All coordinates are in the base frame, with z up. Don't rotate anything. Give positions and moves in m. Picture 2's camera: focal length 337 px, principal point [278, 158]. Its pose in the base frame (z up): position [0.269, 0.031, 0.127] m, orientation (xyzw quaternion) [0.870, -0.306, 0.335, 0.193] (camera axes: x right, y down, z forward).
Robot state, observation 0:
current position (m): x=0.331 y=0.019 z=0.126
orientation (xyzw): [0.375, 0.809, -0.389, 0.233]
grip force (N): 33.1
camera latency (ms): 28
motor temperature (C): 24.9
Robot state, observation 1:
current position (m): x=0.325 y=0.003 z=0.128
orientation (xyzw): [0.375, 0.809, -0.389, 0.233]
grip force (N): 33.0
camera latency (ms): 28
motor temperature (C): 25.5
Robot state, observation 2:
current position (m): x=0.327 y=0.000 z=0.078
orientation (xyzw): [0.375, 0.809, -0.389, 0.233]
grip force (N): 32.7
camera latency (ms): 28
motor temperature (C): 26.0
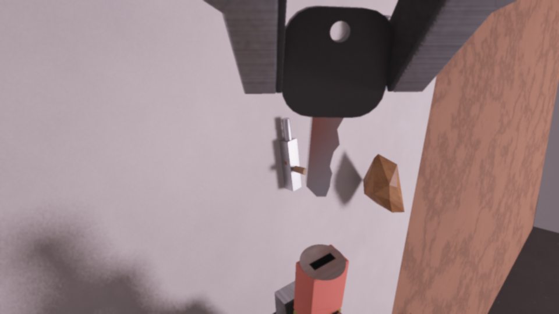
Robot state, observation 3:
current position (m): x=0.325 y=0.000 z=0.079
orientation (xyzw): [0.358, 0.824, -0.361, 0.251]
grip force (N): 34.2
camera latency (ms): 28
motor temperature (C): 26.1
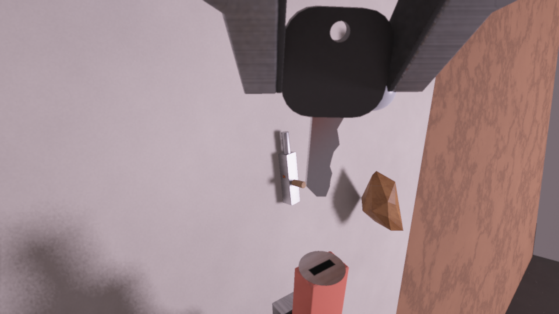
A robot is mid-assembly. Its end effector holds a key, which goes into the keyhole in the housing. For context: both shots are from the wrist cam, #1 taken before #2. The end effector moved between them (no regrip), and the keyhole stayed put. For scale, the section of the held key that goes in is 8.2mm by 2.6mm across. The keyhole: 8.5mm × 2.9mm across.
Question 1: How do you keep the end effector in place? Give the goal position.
x=0.325 y=0.000 z=0.079
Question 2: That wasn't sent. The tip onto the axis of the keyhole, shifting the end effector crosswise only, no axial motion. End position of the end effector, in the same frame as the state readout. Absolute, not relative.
x=0.328 y=-0.001 z=0.080
